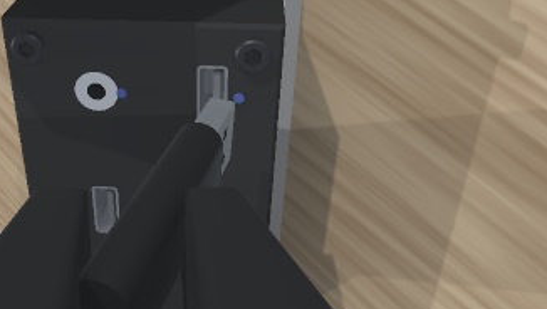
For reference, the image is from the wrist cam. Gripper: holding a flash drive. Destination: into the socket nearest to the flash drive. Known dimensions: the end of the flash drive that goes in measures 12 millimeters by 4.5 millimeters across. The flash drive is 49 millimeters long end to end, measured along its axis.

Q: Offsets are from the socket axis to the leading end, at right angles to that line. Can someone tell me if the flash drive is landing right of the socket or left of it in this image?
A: It's landing right of it.
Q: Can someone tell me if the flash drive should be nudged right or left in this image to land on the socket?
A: It should be nudged left.
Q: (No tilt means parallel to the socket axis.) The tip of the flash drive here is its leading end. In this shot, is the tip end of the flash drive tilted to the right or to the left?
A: It's tilted to the right.
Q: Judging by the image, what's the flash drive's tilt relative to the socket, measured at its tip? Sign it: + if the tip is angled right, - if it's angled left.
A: 14°
